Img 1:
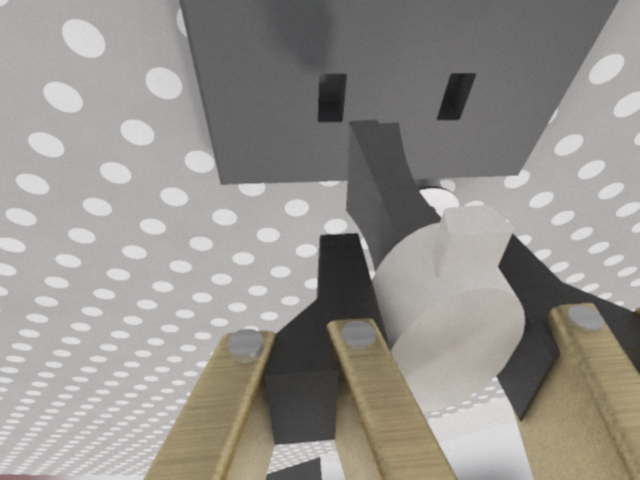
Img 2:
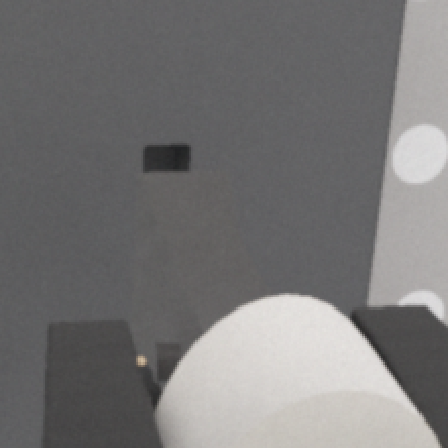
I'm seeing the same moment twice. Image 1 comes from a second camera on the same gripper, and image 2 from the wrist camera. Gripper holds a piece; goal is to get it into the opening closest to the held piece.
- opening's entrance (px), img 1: [331, 99]
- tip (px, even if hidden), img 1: [360, 147]
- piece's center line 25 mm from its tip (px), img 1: [381, 196]
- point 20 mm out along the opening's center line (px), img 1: [338, 137]
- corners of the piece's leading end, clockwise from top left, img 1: [348, 121], [376, 119], [371, 170], [345, 172]
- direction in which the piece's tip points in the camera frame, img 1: [-0.14, -0.67, 0.73]
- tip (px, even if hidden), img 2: [162, 227]
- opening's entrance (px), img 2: [165, 194]
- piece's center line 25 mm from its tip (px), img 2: [194, 304]
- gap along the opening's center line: 25 mm
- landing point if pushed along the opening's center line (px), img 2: [133, 197]
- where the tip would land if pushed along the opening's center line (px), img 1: [349, 97]
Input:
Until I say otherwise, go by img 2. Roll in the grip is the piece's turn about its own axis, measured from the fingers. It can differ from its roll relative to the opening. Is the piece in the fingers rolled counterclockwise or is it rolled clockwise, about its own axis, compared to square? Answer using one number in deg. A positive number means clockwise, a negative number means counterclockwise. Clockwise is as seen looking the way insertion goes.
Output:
0
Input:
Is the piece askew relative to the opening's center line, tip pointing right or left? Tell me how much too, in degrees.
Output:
3 degrees right
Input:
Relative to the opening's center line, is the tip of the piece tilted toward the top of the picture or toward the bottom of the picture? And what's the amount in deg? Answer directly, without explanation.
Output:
10 degrees up
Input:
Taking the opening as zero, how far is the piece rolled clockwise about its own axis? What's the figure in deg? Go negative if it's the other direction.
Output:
-1
